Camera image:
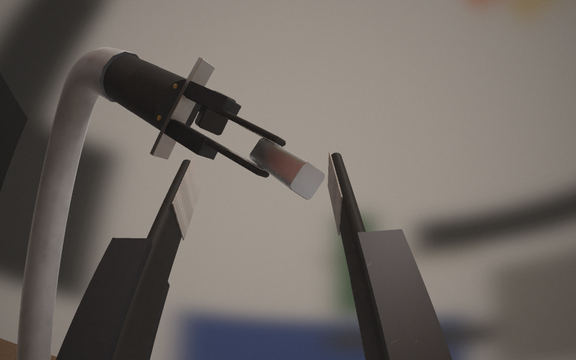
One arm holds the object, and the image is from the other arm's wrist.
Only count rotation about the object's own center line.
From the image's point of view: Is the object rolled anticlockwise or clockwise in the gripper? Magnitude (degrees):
7° clockwise
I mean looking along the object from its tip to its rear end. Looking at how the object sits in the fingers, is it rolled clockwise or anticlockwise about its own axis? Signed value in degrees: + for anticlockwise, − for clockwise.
-7
